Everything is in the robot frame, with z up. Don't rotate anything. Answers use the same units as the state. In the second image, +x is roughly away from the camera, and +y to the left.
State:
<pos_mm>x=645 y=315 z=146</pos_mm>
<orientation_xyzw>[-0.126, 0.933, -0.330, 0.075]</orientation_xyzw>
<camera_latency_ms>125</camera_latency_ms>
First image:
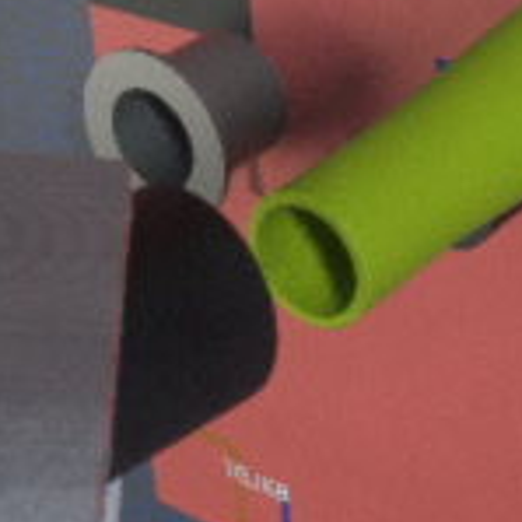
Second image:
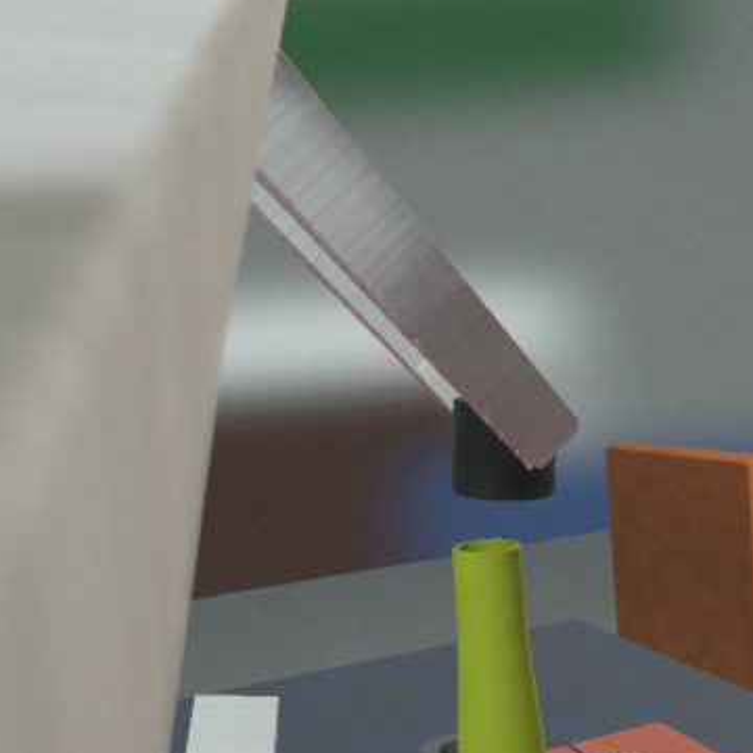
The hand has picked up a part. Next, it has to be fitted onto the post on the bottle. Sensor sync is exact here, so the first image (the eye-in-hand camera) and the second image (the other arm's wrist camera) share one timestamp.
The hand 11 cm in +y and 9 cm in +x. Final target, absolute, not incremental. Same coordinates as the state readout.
x=735 y=425 z=146
